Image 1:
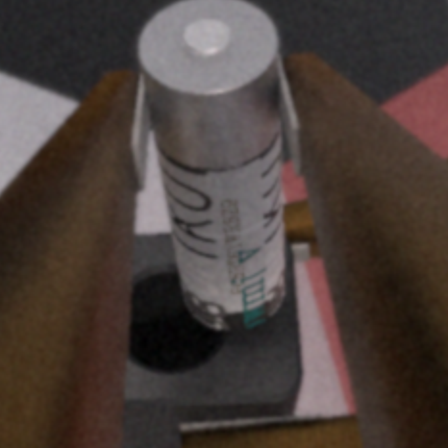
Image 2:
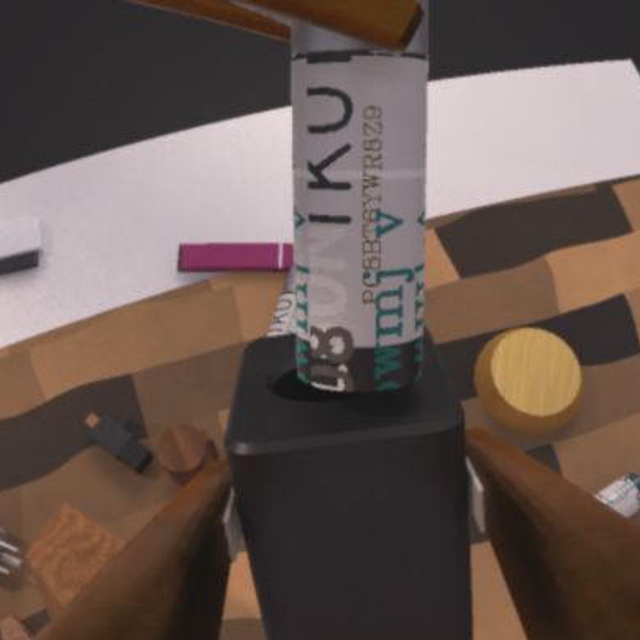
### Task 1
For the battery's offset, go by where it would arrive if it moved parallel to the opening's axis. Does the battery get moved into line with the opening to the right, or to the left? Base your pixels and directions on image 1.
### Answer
left
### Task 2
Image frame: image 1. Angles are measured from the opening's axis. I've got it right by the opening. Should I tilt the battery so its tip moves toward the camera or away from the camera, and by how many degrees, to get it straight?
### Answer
Tip away from the camera, 6.2°
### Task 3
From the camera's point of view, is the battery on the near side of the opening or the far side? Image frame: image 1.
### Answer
The far side.
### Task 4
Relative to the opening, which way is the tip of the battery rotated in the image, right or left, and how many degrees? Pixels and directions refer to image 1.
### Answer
Right, 3.8 degrees
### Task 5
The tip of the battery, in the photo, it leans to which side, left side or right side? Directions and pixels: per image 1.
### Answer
right
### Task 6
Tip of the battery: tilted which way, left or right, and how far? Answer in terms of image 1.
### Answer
3.8° to the right
